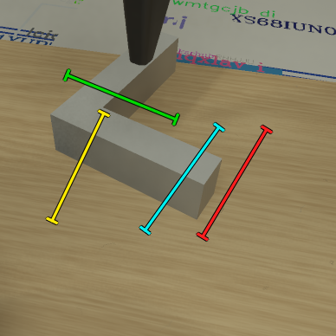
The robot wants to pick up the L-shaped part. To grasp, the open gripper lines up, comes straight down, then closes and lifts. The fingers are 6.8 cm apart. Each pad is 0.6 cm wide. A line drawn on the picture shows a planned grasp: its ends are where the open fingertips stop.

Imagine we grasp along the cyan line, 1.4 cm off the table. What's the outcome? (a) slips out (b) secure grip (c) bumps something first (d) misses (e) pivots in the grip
b
